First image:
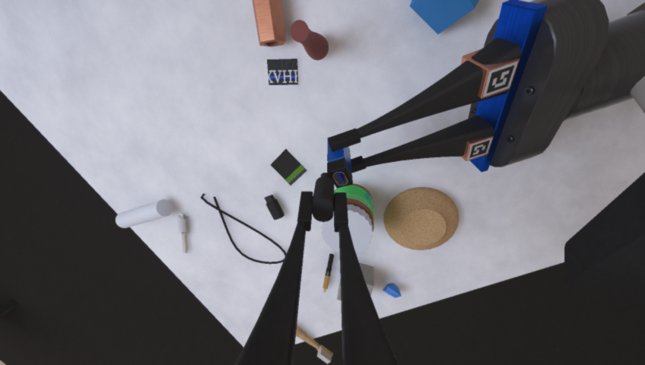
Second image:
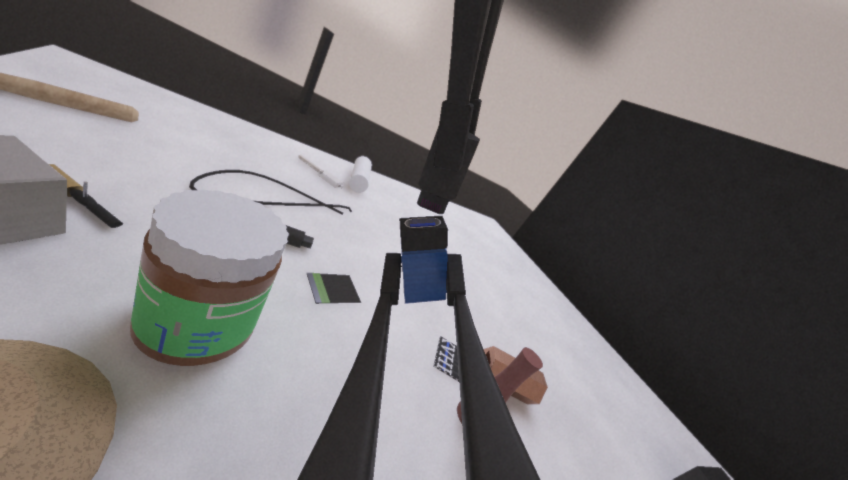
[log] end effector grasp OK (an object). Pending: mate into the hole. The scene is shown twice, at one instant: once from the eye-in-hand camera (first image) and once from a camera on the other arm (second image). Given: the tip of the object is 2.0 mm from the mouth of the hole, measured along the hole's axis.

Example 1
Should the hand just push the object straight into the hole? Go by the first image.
No. Swing the object's tail end 19° farther from the camera, pivoting on its tip. Twist it 19° counterclockwise, as seen from its tail end. Shift the object 9.5 mm right and 0.8 mm farther from the camera. Then slide it straight in.
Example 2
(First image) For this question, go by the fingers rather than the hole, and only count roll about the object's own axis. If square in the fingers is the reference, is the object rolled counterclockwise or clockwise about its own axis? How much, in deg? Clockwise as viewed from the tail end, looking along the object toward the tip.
counterclockwise, 5°
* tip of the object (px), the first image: [325, 180]
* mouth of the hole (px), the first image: [340, 178]
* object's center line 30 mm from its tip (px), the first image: [322, 209]
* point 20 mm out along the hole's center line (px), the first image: [341, 204]
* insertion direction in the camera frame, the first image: [0.02, -0.77, 0.64]
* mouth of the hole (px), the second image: [422, 222]
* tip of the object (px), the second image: [430, 207]
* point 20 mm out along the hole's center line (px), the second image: [421, 170]
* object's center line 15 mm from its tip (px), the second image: [443, 173]
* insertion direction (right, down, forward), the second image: [0.01, 0.87, 0.50]
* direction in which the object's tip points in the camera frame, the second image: [-0.32, 0.80, 0.51]
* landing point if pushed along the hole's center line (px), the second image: [430, 212]
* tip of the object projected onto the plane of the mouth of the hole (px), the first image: [325, 178]
